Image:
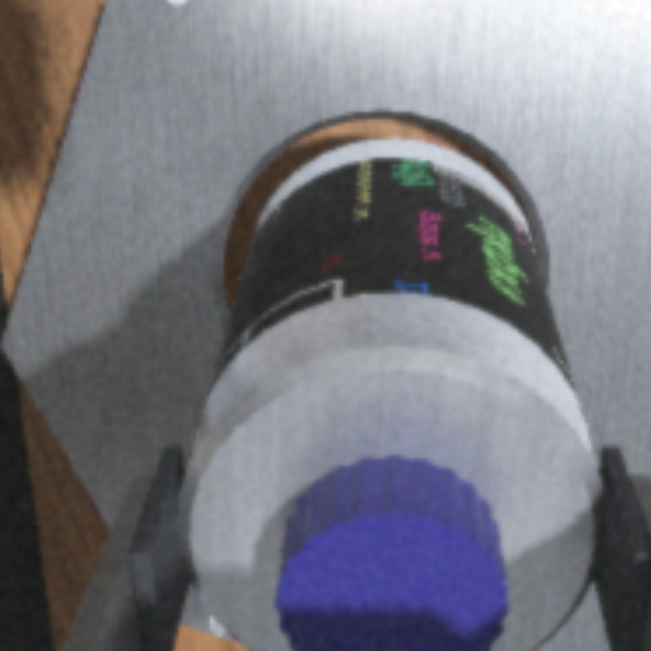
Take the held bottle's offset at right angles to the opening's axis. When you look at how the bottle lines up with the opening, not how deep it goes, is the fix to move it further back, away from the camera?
Yes
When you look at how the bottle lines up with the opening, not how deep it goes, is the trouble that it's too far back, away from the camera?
No
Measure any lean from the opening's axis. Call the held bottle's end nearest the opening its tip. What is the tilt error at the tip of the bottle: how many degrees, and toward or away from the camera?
5° toward the camera
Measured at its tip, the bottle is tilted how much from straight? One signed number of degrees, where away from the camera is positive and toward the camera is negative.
-5°
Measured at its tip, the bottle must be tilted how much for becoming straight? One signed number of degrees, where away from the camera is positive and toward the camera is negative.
+5°
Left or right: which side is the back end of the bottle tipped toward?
Left
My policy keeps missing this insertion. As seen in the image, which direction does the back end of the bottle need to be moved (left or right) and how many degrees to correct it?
Right, 2 degrees
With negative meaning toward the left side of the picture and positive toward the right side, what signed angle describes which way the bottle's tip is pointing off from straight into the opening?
+2°
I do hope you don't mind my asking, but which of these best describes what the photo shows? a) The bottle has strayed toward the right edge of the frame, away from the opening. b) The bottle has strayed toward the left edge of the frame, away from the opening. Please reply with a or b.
a
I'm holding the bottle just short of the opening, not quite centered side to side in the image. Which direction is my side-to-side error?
Rightward.
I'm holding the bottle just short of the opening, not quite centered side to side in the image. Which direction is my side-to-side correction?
Leftward.
